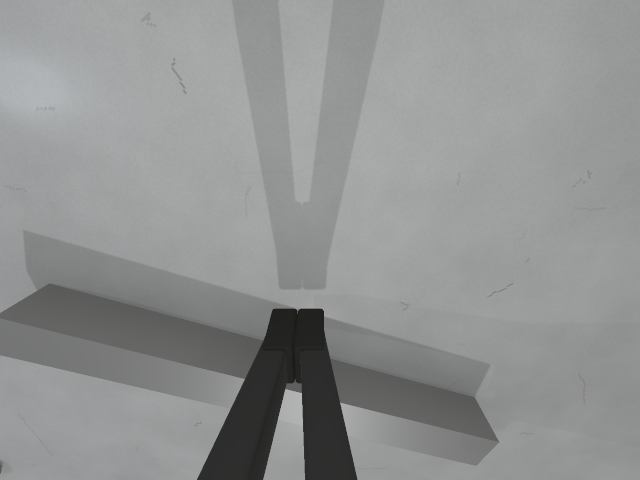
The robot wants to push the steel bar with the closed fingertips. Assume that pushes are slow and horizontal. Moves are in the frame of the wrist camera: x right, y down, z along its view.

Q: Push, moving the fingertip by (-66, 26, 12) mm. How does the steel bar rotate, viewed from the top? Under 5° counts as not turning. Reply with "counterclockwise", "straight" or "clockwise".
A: counterclockwise
